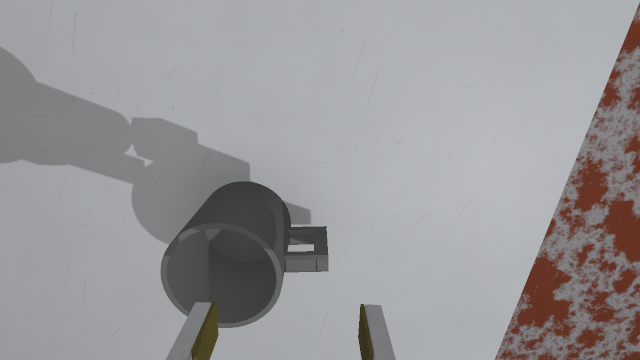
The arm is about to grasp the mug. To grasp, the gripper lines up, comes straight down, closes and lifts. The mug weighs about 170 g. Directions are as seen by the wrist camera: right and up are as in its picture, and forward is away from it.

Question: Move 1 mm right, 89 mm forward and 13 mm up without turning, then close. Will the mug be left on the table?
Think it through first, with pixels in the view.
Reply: Open fingertips: [256, 249] and [346, 251]
Their height above the table: 36 mm
Way in: clear.
The fingers overlap it by 39 mm from their tips.
Width at the pads: 33 mm
Once gripped, the pads press on it about 5° from head-on.
Weight: about 170 g
Center of mass: [246, 243], 38 mm horizontally from the middle of where it's gripped
The pads can hold that.
Answer: No.

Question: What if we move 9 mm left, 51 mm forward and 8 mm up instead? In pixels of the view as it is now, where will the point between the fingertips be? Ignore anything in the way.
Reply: [281, 271]

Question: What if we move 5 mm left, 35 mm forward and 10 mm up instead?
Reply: [286, 275]

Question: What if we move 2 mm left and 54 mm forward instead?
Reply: [293, 283]
